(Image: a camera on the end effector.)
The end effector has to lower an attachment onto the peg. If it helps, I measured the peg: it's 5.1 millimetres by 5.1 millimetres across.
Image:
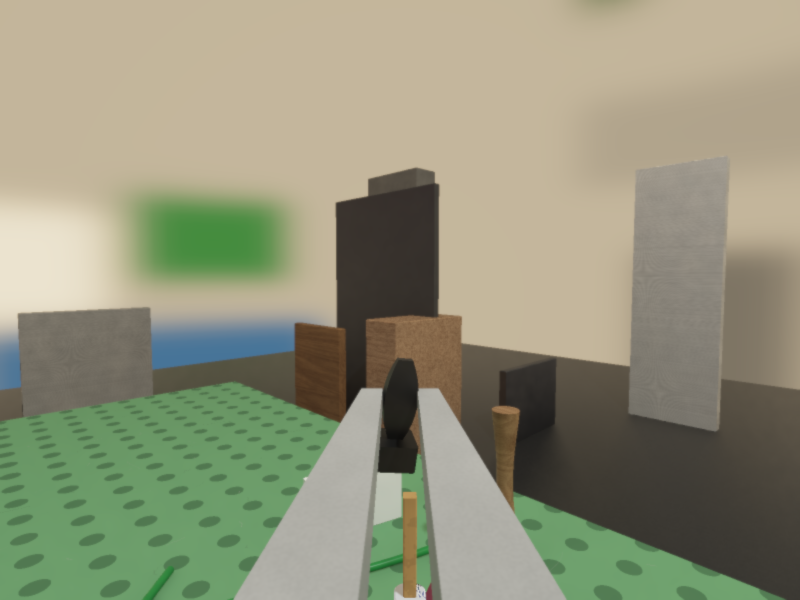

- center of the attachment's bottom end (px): [391, 462]
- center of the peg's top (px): [409, 495]
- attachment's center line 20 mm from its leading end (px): [398, 410]
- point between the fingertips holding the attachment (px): [399, 395]
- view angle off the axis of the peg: 63°
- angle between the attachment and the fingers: 93°
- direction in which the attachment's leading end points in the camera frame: [-0.13, 0.98, 0.14]

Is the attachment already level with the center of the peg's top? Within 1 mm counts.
no
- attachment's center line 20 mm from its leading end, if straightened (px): [391, 408]
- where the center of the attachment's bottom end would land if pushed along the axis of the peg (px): [391, 503]

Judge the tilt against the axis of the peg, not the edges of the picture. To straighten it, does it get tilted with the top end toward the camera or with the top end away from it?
Top away

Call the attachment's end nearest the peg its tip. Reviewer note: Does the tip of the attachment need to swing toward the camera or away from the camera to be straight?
The tip needs to swing 5° toward the camera.

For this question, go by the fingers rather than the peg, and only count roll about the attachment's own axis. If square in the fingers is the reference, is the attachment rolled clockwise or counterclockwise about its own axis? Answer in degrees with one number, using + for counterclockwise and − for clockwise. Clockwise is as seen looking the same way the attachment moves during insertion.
9

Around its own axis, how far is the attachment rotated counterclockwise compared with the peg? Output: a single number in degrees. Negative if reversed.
10

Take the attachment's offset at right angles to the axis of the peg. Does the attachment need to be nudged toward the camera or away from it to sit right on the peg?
Away from it

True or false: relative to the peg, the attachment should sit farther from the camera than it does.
True

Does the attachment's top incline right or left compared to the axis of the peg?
right

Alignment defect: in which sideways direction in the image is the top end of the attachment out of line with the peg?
Right
